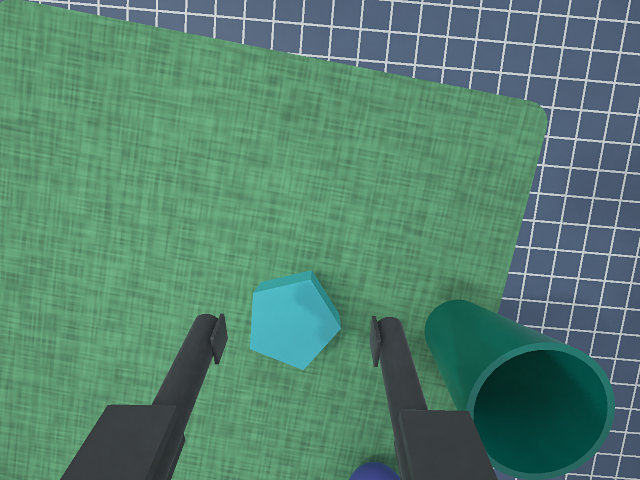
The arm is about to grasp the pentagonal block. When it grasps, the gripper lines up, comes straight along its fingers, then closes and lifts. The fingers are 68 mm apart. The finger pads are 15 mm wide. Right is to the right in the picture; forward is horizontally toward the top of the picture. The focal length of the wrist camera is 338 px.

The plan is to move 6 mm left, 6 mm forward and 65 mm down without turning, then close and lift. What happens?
The fingers miss it, and close on air.

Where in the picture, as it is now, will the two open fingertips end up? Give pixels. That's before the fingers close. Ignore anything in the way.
(244, 279) and (346, 281)
